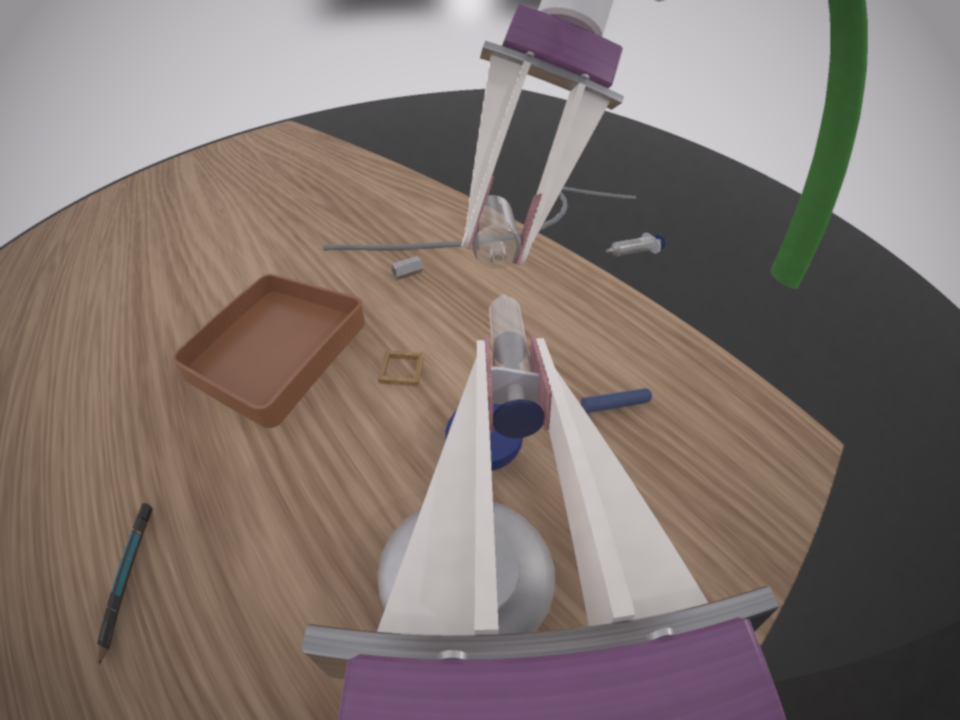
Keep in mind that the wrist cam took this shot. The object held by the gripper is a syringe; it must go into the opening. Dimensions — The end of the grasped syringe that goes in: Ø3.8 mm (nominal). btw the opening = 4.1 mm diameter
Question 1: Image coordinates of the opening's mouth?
(498, 258)
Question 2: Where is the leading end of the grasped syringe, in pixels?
(502, 296)
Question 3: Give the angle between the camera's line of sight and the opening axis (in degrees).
25°
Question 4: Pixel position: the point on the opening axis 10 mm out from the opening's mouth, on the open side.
(499, 266)
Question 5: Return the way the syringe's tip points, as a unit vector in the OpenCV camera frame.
[-0.01, -0.61, 0.79]
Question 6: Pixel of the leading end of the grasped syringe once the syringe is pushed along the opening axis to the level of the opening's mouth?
(499, 274)
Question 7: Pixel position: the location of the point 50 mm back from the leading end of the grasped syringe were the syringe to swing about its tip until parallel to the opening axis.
(511, 362)
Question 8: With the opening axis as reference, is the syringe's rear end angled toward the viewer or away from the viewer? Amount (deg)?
toward, 1°
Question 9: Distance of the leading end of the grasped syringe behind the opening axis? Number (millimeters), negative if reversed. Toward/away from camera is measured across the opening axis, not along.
9.8
